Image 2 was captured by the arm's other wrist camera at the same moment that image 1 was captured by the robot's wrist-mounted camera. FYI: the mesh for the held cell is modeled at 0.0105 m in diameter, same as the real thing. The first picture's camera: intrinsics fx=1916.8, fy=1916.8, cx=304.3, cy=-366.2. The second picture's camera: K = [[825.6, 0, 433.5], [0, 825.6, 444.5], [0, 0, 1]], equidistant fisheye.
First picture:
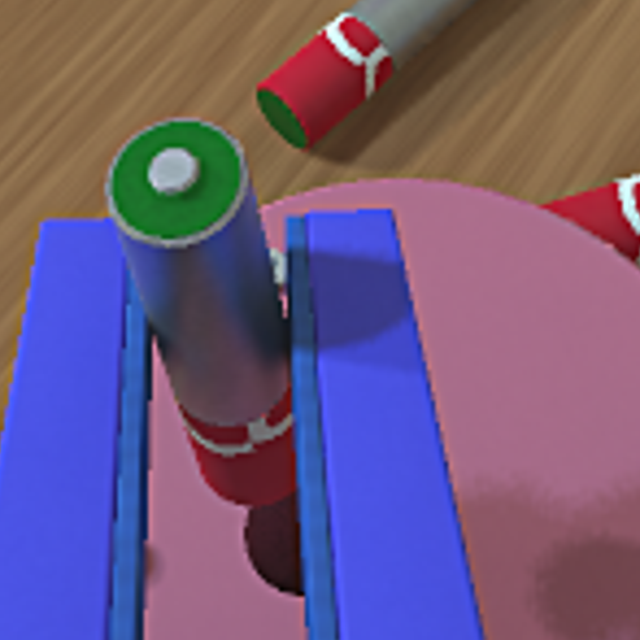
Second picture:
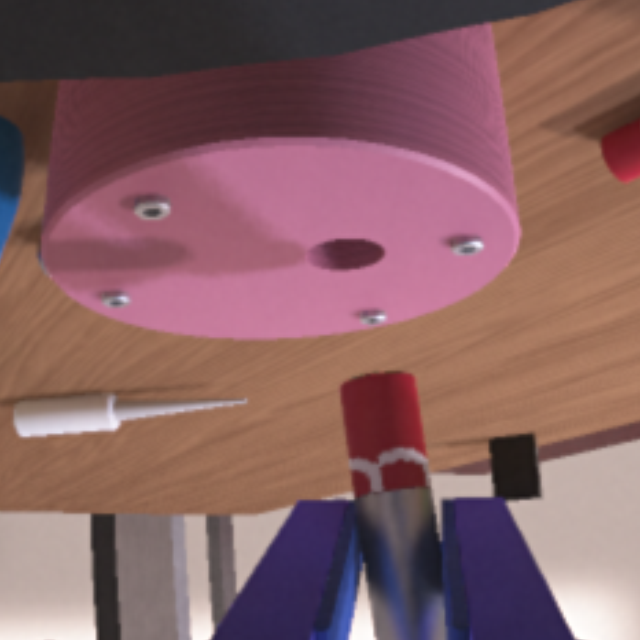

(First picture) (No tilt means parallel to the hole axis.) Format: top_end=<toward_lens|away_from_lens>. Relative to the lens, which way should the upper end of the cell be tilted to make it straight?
top_end=toward_lens
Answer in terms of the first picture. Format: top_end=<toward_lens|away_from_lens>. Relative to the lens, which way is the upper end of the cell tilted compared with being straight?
top_end=away_from_lens
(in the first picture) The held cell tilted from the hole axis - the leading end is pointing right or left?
right
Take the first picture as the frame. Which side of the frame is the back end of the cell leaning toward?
Left
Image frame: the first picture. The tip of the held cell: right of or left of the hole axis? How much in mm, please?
left, 3.2 mm
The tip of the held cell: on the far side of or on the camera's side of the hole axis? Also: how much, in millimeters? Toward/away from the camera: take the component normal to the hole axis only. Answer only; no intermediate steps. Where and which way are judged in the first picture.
far side, 0.5 mm
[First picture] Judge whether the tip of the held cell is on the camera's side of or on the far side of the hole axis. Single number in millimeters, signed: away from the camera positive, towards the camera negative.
0.5
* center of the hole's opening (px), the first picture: (304, 532)
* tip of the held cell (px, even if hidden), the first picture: (256, 448)
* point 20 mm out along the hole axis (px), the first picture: (293, 441)
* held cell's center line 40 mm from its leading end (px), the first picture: (184, 207)
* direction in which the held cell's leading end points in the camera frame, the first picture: [0.12, 0.73, 0.67]
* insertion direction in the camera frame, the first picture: [0.05, 0.72, 0.69]
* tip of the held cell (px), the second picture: (376, 380)
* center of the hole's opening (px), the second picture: (345, 255)
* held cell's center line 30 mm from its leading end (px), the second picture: (408, 601)
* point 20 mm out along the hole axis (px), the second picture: (353, 390)
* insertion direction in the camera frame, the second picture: [-0.08, -0.98, 0.17]
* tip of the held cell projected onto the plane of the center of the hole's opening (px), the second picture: (368, 253)
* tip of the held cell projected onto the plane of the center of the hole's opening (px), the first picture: (269, 532)
